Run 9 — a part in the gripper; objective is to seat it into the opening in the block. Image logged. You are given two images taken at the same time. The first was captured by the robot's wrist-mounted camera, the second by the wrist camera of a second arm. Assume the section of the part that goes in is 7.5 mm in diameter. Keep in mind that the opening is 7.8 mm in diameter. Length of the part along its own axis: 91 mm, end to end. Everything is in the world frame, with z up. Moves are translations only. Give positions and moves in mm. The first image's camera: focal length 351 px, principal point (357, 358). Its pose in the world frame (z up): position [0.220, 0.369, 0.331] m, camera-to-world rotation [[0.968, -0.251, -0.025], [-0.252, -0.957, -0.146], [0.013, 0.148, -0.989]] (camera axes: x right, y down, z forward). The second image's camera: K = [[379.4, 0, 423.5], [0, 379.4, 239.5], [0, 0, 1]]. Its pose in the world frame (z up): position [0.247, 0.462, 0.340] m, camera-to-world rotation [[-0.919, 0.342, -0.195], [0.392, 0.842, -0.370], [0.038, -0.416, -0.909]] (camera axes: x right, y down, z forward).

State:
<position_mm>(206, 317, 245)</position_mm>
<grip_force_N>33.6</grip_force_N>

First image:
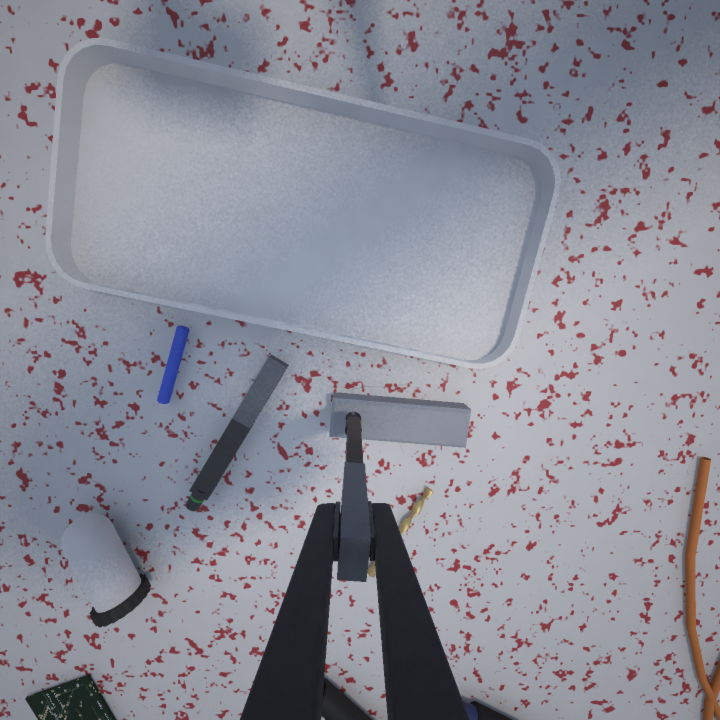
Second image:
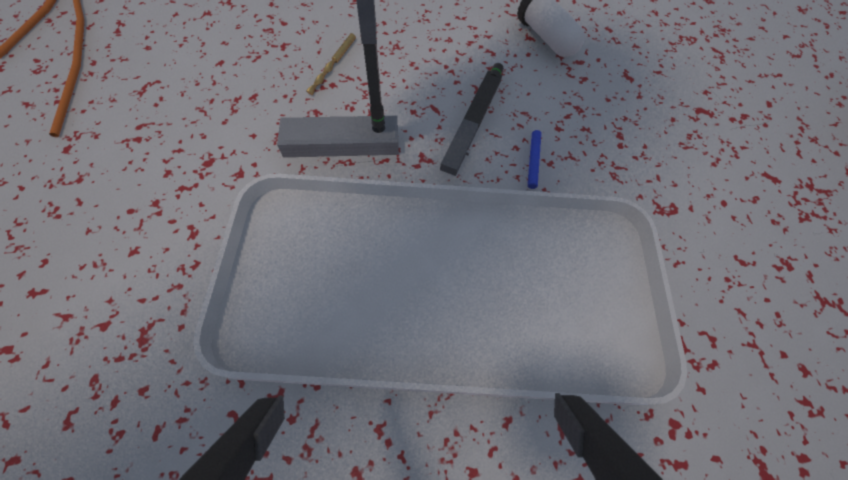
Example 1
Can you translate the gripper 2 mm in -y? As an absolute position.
(206, 315, 245)
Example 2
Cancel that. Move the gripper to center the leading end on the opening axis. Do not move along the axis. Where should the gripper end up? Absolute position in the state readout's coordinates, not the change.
(206, 317, 245)
